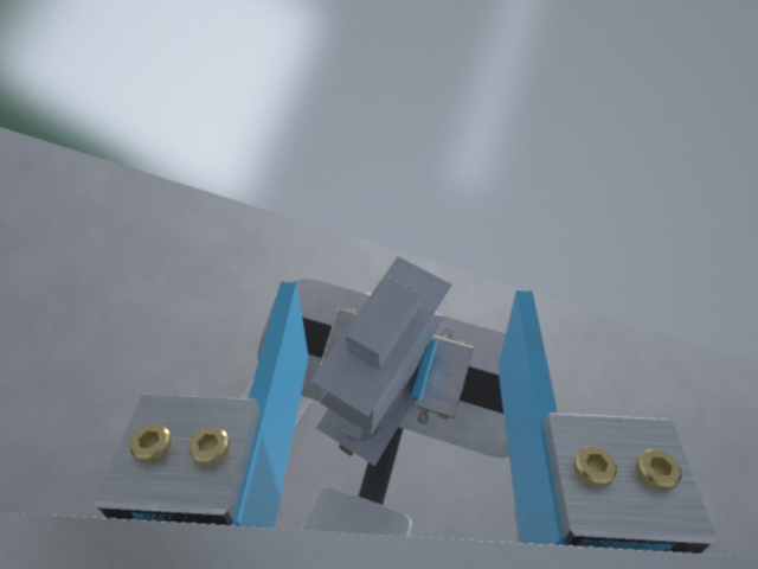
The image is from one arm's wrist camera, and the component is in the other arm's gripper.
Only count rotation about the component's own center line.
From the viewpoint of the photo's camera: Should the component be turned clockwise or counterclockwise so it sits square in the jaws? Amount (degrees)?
Counterclockwise, 14°
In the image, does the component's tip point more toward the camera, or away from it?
Toward
